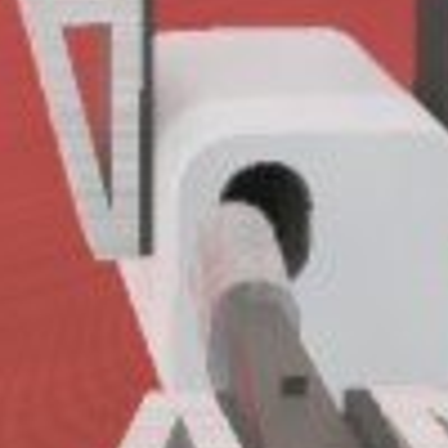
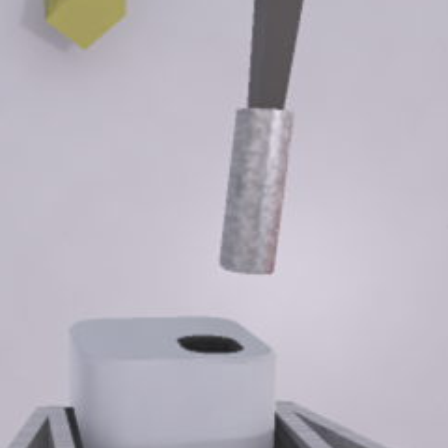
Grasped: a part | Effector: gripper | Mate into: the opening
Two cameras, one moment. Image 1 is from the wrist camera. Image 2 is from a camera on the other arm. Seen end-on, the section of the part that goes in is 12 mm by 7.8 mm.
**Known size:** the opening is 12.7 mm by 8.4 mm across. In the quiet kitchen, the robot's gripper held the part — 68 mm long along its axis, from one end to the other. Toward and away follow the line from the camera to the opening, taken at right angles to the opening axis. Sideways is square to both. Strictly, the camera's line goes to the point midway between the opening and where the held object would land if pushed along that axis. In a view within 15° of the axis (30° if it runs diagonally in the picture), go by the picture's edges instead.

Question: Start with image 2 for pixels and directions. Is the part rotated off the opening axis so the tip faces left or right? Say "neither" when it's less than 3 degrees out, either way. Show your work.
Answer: Tip at (245, 269)
30 mm back along its center line: (269, 74)
If it were straight, that would be at (253, 74)
The difference has a component of 16.1 px right
At about 6.78 px/mm, that's 16.1 / 6.78 = 2.4 mm
Its tail end leans asin(2.4 / 30) = 5° that way, so its tip points left
Final answer: Left

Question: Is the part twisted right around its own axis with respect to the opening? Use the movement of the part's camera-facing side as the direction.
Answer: No

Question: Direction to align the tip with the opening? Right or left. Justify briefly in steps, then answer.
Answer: Tip at (245, 269), opening at (209, 344)
Gap along the axis ≈ 12.2 mm
Pushed straight in, it lands at (242, 343)
Its miss has a component of 33.0 px right
Scale that way ≈ 6.29 px/mm
Offset = 33.0 / 6.29 = 5.2 mm
Final answer: Left
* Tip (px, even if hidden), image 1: (231, 260)
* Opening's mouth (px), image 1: (264, 226)
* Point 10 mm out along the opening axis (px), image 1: (281, 255)
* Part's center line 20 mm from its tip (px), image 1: (248, 327)
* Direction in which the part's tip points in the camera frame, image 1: [0.06, -0.28, 0.96]
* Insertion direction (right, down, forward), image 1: [-0.02, -0.29, 0.96]
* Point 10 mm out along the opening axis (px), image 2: (211, 283)
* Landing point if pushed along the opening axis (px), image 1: (212, 224)

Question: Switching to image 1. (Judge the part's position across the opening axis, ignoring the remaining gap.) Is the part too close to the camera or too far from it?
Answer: Too close
